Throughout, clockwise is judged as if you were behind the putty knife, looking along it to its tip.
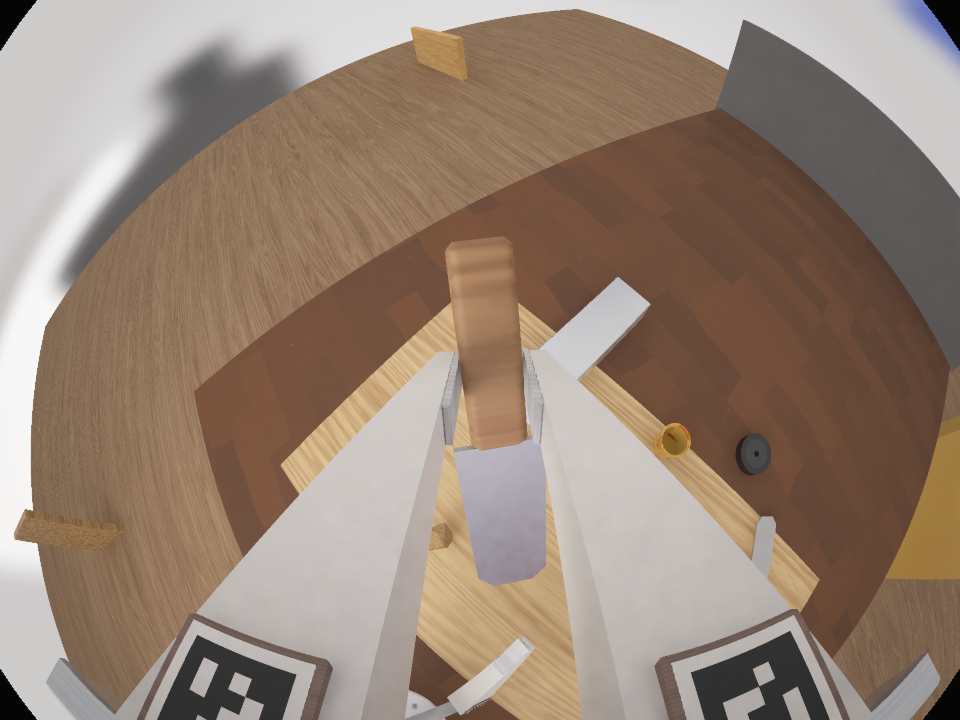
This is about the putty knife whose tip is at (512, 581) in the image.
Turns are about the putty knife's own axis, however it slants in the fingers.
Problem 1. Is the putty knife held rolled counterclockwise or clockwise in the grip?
Counterclockwise
